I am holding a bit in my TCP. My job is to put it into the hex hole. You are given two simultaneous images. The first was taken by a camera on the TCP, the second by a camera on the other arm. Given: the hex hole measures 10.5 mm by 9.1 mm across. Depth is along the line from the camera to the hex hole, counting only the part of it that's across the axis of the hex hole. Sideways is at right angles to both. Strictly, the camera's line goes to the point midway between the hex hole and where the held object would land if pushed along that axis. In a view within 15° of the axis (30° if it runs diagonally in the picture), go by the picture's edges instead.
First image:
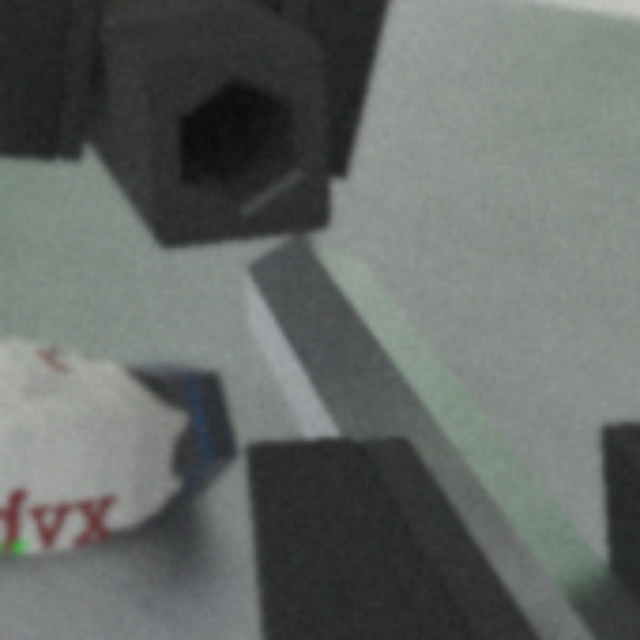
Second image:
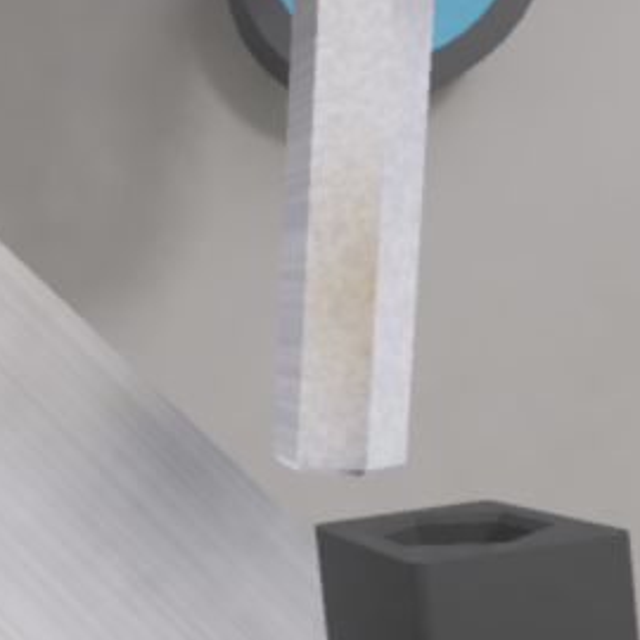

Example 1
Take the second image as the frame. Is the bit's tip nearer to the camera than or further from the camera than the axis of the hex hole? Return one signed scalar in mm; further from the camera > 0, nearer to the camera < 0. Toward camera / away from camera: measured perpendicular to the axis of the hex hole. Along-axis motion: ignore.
8.4
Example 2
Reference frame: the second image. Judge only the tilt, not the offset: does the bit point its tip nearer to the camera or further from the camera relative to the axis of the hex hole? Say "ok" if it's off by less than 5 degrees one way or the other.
ok
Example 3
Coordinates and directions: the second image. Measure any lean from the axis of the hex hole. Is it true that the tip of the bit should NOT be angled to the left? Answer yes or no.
yes
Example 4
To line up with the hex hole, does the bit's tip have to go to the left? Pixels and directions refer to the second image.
No
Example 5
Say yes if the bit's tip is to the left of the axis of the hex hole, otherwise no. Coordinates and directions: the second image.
Yes
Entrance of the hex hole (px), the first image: (239, 147)
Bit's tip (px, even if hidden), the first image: (302, 290)
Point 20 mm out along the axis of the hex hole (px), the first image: (336, 244)
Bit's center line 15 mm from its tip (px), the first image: (352, 367)
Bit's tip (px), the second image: (337, 466)
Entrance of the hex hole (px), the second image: (455, 527)
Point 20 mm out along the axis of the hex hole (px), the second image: (425, 230)
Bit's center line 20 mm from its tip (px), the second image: (350, 205)
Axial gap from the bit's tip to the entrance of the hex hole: 3.6 mm
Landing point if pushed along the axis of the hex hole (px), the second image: (342, 512)
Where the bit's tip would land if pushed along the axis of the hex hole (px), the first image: (286, 272)
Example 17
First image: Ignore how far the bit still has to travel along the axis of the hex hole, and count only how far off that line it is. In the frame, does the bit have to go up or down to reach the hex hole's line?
It has to go up in the frame.
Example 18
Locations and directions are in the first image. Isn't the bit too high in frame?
No
